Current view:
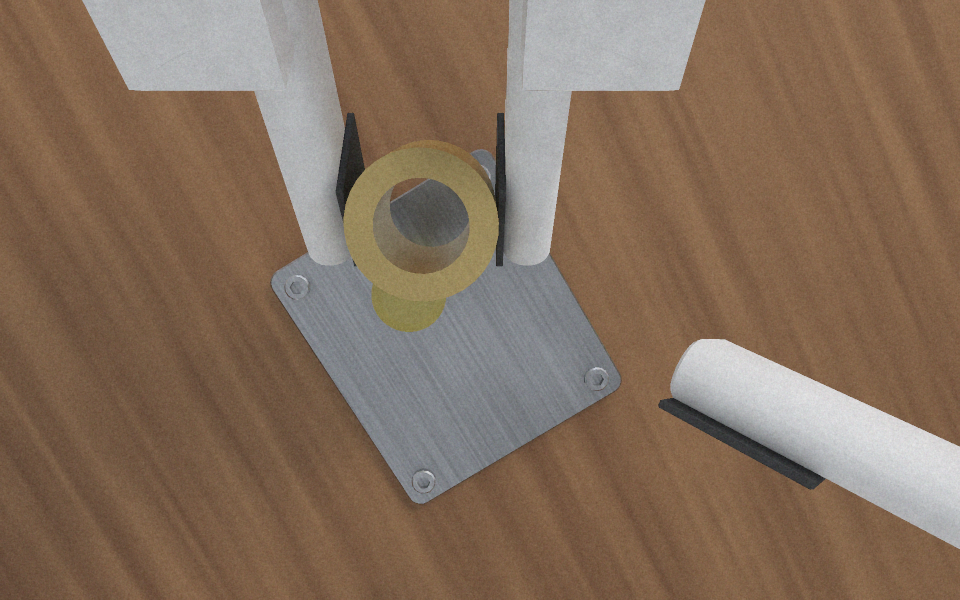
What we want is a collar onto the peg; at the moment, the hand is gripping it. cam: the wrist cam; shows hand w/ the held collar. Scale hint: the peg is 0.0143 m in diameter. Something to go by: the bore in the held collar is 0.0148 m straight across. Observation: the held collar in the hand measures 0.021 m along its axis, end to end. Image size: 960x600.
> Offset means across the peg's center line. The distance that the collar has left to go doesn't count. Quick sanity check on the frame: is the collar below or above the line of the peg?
Above
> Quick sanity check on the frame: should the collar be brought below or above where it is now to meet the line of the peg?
Below
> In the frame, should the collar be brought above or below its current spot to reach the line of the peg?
Below
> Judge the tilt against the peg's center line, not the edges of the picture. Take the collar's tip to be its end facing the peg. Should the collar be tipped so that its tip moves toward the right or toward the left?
Its tip should move toward the left.
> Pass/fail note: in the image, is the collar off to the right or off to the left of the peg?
Off to the right
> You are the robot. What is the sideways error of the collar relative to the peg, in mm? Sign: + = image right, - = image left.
+4 mm
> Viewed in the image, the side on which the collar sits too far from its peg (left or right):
Right
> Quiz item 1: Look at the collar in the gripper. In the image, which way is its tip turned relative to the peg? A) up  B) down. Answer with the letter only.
A
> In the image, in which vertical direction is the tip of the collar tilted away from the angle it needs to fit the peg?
Up
